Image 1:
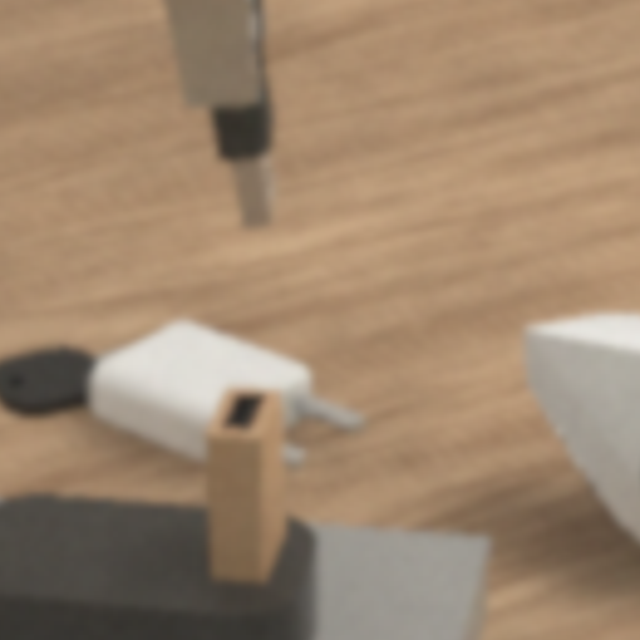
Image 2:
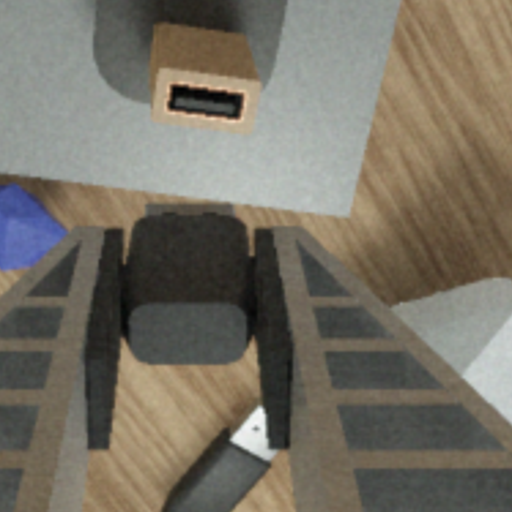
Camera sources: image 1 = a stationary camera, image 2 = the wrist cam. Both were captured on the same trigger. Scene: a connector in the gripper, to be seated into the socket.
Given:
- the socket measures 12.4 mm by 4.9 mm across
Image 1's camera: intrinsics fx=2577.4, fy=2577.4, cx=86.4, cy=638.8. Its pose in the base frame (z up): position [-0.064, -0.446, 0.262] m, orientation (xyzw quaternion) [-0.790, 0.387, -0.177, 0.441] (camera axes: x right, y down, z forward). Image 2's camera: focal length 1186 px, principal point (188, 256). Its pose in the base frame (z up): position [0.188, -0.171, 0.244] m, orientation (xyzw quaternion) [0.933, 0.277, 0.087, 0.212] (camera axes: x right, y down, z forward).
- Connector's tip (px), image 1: (259, 211)
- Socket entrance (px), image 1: (243, 411)
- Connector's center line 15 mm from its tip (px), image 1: (243, 122)
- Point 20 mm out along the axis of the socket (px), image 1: (240, 300)
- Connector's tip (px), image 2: (189, 217)
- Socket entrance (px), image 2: (206, 102)
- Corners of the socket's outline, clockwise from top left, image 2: (170, 82), (246, 93), (240, 121), (166, 110)
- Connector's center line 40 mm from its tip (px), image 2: (188, 329)
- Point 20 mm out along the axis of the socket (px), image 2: (213, 146)
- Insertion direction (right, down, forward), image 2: [-0.04, -0.44, 0.89]
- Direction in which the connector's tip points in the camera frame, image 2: [0.01, -0.32, 0.95]
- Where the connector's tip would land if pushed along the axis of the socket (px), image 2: (179, 123)
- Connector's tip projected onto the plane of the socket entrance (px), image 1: (265, 424)
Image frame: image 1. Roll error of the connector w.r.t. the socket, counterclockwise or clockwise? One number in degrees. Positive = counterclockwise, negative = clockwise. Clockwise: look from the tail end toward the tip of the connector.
9
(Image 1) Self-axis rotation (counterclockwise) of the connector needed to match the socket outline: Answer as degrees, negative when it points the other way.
-9
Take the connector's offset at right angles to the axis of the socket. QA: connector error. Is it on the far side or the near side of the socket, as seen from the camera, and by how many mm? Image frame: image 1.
Near side, 4.5 mm
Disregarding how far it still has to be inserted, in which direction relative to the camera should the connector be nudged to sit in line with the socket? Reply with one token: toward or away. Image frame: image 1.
away
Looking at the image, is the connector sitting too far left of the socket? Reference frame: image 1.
No
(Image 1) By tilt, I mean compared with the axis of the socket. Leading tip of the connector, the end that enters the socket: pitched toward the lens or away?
Away
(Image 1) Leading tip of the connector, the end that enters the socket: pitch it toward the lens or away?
Toward the lens
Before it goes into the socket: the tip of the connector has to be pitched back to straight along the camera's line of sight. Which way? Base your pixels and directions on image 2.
Toward the lens
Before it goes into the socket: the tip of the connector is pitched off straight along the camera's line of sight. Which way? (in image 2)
Away from the lens
